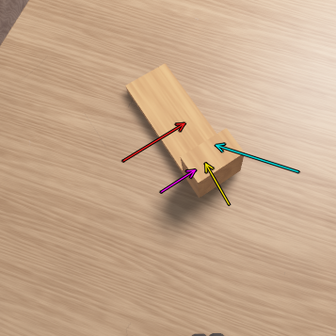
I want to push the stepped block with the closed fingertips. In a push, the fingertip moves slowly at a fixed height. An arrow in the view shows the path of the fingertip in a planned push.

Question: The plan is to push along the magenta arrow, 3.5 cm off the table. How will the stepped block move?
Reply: It slides, and turns counterclockwise by about 10° (seen from above).
